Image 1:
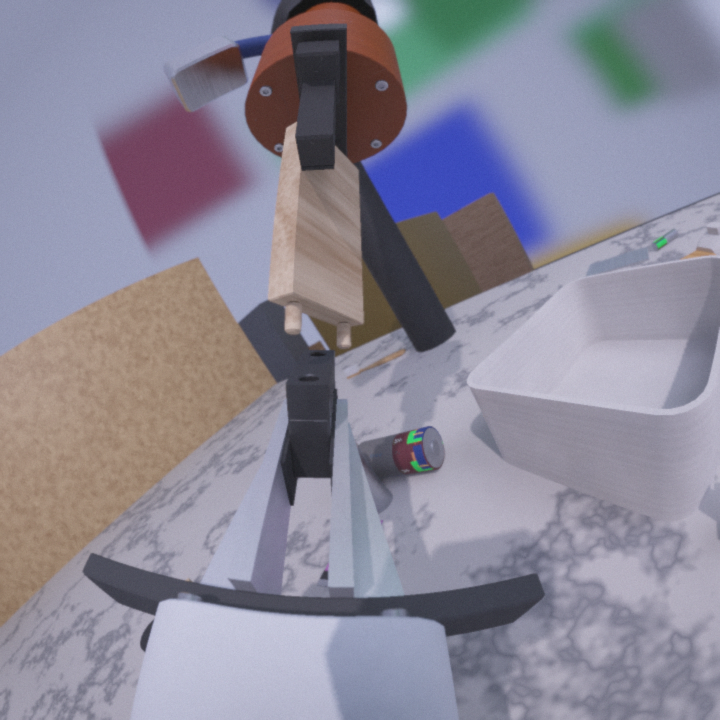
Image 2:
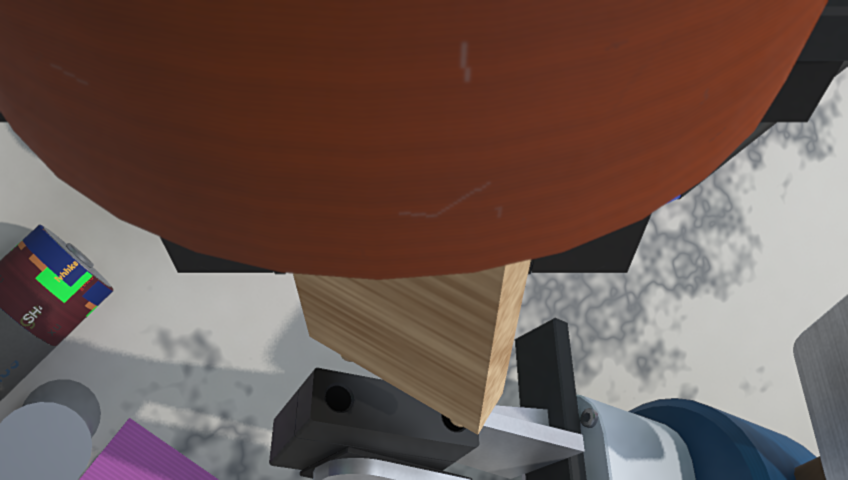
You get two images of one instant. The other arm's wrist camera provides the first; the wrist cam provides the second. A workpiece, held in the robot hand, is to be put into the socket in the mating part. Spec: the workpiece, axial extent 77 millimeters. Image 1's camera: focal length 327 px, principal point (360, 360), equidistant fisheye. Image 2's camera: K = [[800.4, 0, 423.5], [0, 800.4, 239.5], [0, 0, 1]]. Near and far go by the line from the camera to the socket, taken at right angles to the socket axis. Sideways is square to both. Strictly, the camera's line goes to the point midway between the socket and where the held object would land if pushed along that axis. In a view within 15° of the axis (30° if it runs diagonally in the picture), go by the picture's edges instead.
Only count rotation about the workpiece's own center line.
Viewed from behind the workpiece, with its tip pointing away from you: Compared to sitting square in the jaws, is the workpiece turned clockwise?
yes
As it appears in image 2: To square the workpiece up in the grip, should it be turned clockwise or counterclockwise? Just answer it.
counterclockwise
